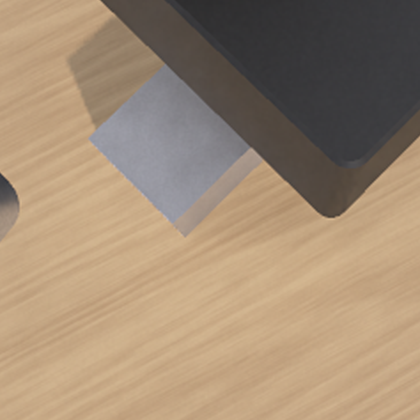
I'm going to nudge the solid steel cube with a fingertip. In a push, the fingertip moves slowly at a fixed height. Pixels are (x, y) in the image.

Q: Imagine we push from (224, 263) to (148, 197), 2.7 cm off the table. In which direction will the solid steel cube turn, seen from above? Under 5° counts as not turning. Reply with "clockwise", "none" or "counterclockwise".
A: clockwise
